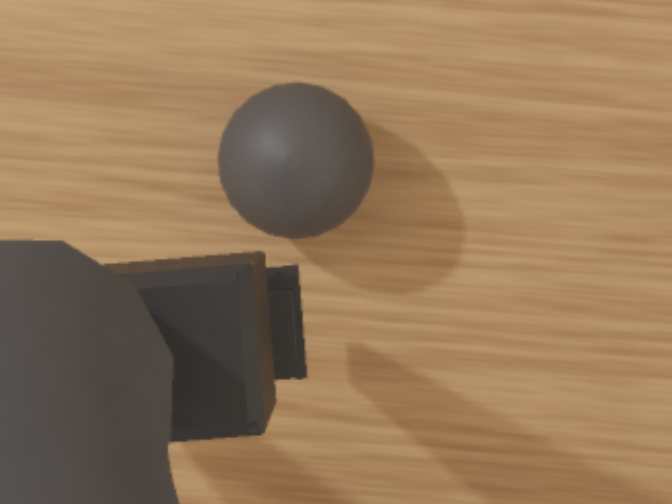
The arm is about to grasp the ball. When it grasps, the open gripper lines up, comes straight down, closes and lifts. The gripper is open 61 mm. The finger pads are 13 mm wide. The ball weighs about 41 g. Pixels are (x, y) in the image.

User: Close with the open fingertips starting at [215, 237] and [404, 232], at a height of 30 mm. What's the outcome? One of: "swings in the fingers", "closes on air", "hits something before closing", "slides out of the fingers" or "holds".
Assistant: slides out of the fingers
